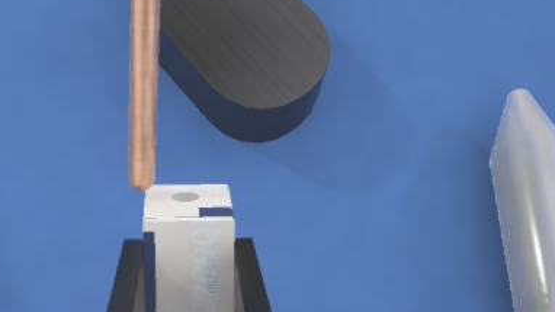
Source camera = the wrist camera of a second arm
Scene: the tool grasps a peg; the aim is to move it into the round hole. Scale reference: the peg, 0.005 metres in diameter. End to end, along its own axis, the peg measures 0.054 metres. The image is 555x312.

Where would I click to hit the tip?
(140, 189)
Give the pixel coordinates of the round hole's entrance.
(184, 196)
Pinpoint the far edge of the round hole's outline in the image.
(184, 191)
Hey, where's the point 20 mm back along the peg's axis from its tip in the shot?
(143, 88)
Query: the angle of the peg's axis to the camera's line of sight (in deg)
63.0
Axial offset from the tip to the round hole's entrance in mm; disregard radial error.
1 mm
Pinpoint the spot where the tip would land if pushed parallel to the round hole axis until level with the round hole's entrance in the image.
(141, 197)
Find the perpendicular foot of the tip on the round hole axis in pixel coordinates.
(184, 189)
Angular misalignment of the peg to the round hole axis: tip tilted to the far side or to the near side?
Far side
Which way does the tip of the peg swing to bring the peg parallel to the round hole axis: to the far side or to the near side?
Near side
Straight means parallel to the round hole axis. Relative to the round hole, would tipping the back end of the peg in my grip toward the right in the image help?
No
